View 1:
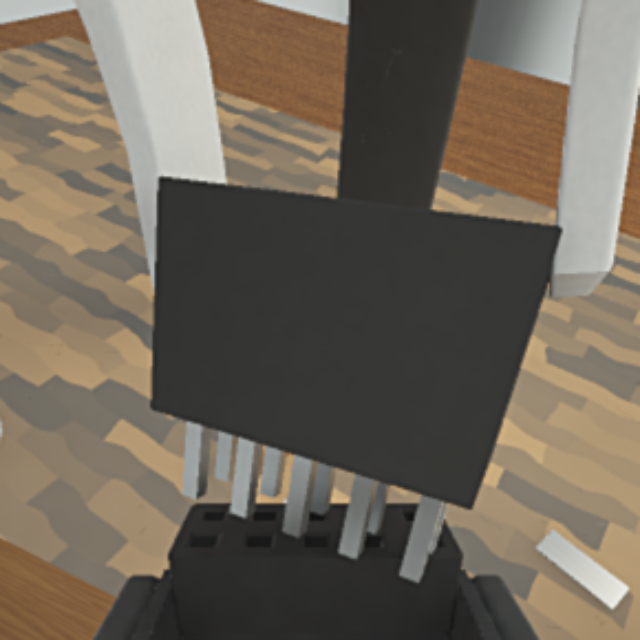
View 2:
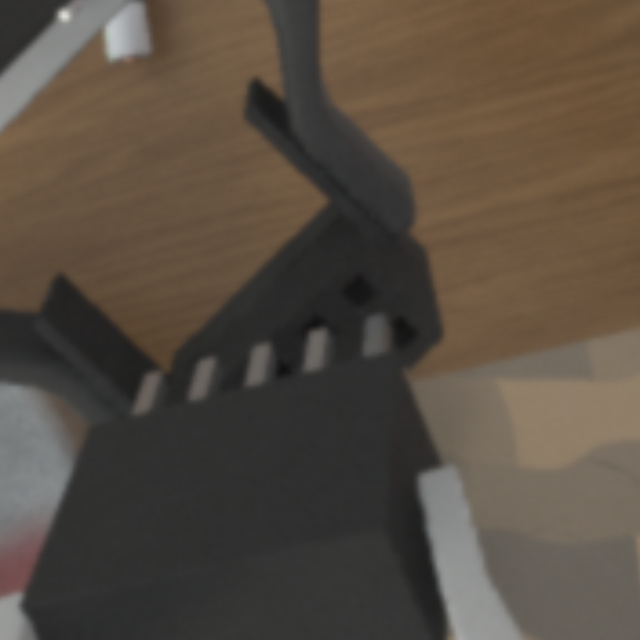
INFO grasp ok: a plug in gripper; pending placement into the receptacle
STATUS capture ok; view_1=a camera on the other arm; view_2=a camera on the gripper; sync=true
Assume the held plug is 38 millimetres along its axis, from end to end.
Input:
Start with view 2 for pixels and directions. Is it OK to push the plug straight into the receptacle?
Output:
No. Swing the plug's tail end 6° right and 7° towards the camera, pivoting on its leading end. Roll it 25° counterclockwise, as seen from its tail end. Shift the plug 3 mm right and 4 mm away from the camera. Then push it straight in.
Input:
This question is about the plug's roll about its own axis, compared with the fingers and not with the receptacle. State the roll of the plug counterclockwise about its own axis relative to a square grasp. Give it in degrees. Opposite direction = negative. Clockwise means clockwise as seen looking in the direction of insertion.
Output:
6
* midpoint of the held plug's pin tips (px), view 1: [307, 520]
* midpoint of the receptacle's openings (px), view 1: [314, 526]
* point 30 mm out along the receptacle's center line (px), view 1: [316, 318]
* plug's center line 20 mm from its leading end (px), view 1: [332, 377]
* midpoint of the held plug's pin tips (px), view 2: [276, 378]
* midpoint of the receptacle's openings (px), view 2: [298, 394]
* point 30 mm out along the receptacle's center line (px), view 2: [296, 559]
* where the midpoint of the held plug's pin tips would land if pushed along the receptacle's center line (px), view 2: [277, 362]
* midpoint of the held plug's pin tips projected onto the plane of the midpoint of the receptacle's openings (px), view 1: [307, 543]
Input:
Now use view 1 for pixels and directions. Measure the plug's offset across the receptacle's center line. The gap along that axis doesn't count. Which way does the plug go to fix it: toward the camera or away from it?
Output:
Away from the camera, 5 mm.
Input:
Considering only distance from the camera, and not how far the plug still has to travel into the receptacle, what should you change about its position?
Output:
Move it farther from the camera
